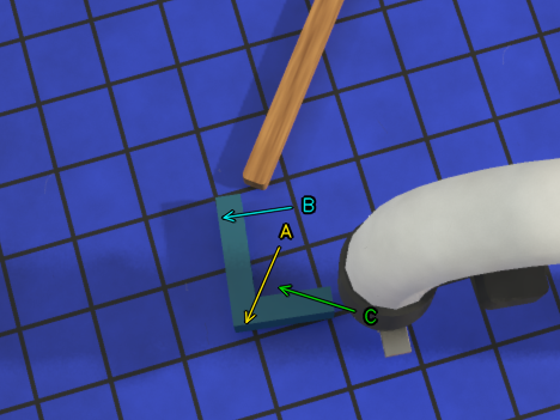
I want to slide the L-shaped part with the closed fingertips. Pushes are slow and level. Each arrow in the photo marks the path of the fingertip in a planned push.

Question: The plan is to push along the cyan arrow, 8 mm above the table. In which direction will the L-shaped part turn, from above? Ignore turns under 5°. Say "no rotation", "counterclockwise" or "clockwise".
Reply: counterclockwise
